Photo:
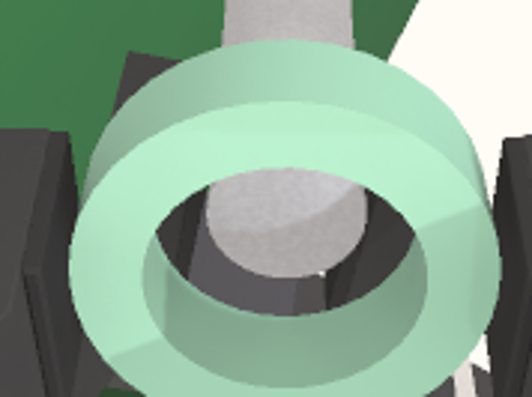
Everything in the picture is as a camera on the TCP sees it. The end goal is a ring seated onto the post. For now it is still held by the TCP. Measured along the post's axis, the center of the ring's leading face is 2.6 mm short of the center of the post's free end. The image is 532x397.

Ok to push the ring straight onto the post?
Yes. It's lined up and straight, so push it straight on.
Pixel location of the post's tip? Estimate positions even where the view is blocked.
[286, 216]
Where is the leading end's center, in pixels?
[285, 215]
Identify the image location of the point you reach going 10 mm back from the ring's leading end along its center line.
[285, 278]
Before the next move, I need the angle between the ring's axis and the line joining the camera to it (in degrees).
37
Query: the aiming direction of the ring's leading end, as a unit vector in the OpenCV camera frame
[0.00, -0.62, 0.79]
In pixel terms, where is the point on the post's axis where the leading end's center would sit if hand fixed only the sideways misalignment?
[286, 231]
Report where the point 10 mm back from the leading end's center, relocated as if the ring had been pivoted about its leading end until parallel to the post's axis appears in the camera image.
[285, 277]
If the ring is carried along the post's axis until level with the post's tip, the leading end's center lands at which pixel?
[285, 201]
